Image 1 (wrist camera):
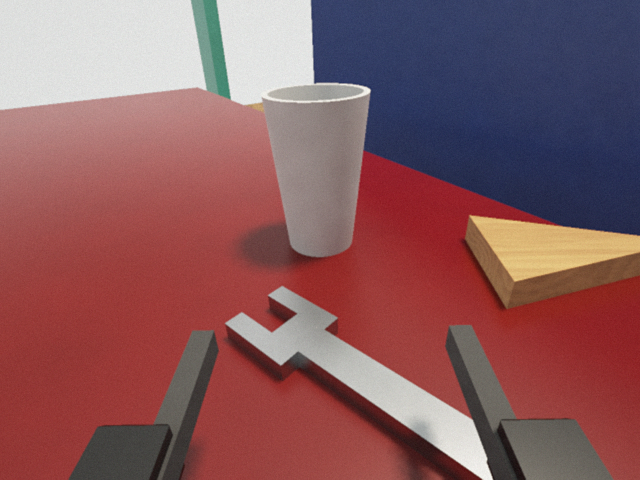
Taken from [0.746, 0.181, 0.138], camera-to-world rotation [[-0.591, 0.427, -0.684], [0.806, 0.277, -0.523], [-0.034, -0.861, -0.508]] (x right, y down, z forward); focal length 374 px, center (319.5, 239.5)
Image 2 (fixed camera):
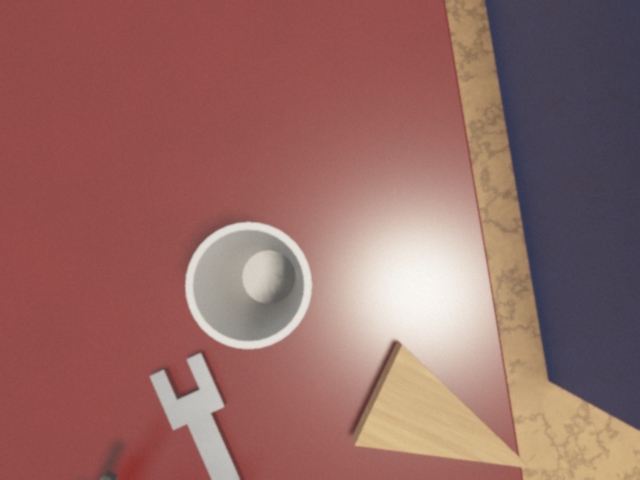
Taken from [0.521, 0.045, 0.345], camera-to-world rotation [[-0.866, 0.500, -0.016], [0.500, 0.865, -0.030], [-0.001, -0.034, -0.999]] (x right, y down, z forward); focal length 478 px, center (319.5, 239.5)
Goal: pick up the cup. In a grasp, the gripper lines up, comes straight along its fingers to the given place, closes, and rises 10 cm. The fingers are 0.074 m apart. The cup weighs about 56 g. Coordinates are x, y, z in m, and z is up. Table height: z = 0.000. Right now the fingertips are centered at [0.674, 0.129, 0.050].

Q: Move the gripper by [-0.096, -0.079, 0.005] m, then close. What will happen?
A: It slips out as the fingers close.
